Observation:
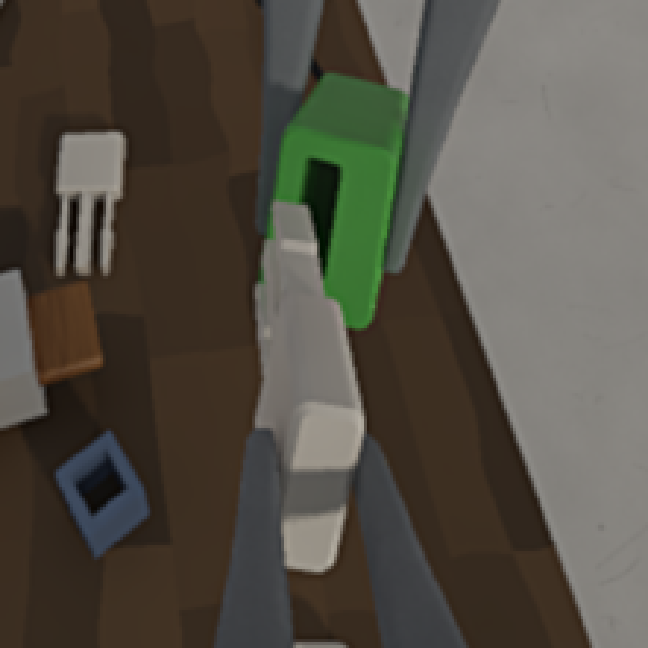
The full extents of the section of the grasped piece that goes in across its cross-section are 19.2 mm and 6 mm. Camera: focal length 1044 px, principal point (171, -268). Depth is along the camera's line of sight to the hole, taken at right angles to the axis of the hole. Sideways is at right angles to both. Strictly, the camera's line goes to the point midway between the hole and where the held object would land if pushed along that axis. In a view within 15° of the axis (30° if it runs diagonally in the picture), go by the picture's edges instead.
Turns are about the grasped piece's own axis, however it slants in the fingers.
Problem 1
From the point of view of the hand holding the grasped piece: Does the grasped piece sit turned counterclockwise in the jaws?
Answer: No
